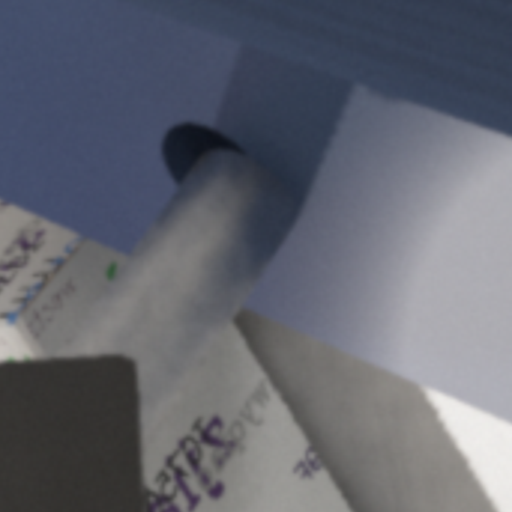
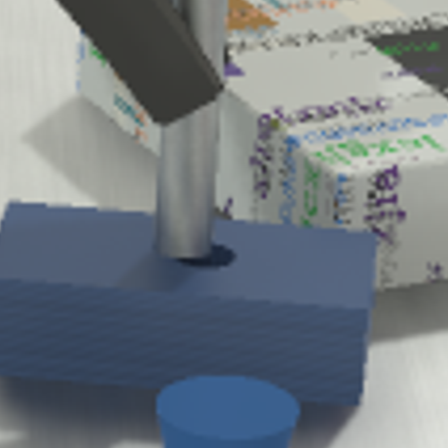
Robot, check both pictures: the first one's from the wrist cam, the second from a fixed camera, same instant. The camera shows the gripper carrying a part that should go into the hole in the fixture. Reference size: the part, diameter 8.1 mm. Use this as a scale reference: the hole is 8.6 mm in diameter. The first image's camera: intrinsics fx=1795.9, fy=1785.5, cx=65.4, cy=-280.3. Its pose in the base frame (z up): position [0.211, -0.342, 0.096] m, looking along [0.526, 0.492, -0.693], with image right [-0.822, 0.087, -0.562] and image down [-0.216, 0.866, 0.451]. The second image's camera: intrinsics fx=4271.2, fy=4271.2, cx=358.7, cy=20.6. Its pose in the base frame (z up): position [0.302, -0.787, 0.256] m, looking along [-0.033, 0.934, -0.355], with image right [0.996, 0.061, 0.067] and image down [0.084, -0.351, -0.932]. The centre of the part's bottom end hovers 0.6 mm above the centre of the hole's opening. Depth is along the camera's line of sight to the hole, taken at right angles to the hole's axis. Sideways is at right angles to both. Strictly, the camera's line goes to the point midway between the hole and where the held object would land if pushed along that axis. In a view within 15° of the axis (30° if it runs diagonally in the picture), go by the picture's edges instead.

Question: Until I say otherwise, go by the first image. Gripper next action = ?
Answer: Swing the part's rear end 2.8 degrees left and 5.1 degrees closer to the camera, pivoting on its tip. Move the part 2.9 mm left and 1.4 mm farther from the camera. Then guide it straight in.
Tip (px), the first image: [246, 192]
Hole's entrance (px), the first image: [211, 170]
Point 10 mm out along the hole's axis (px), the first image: [138, 260]
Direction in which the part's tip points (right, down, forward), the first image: [0.55, -0.54, 0.64]
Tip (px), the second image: [182, 249]
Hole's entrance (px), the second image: [204, 255]
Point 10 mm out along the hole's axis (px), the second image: [208, 188]
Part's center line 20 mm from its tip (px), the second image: [191, 110]
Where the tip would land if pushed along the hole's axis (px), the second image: [182, 252]
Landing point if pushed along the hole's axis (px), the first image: [250, 187]
